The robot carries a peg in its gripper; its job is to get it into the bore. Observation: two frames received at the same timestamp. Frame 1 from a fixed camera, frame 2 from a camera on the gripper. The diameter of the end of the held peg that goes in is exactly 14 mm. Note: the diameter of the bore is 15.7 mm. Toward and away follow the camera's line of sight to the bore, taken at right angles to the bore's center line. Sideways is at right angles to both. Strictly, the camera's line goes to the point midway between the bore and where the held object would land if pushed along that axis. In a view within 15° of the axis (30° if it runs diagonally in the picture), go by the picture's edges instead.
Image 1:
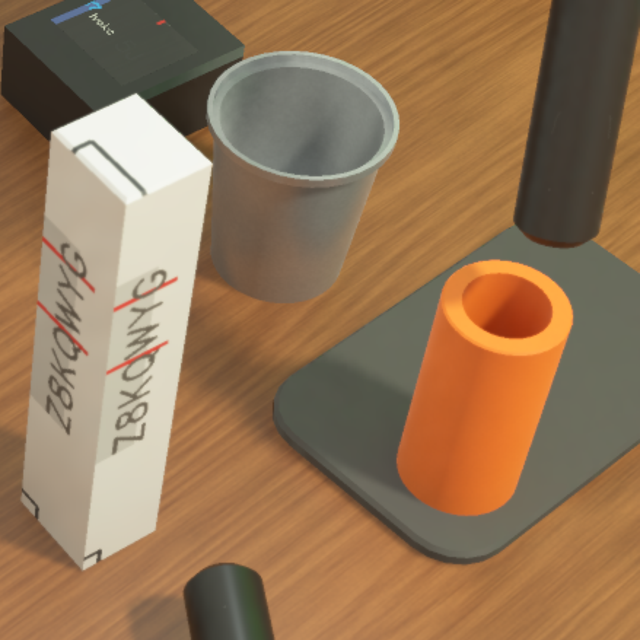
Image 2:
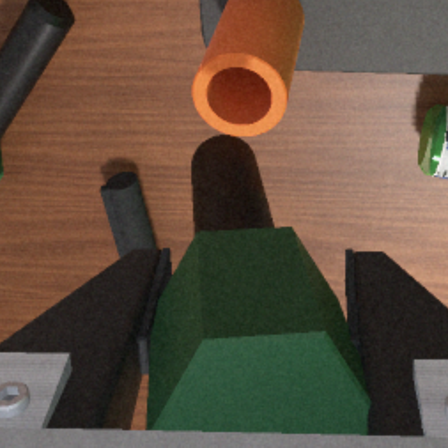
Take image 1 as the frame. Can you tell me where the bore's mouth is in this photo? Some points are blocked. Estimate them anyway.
x=507, y=305
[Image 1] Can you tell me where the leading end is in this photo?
x=554, y=235
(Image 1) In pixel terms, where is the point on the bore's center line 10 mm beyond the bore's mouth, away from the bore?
x=519, y=265
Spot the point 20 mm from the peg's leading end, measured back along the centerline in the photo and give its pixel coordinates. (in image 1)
x=575, y=122
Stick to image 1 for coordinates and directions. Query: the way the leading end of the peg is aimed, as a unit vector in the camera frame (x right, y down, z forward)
[-0.05, 0.88, 0.47]
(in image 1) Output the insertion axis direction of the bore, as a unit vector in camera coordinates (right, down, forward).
[-0.04, 0.67, 0.75]
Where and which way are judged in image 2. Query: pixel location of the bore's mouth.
x=239, y=96
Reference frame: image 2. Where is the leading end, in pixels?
x=223, y=163
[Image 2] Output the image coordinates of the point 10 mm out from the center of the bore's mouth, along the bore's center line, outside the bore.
x=231, y=118
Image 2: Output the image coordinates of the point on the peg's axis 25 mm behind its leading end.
x=230, y=207
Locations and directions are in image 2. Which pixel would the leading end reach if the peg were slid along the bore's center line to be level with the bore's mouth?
x=238, y=113
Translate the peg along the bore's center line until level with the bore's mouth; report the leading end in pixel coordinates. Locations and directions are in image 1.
x=526, y=321
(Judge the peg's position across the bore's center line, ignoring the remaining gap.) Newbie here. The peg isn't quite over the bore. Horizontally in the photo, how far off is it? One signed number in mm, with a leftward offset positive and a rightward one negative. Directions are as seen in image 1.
-3.9 mm
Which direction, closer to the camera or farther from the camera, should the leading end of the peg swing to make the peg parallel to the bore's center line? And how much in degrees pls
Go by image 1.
19° farther
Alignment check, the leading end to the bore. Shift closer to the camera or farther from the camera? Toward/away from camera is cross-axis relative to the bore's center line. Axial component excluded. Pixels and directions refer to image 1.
Farther
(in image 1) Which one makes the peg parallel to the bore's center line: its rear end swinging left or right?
Right
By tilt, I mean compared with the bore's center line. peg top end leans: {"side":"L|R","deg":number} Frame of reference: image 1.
{"side":"L","deg":6}
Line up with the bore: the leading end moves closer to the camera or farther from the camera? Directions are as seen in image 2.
Closer
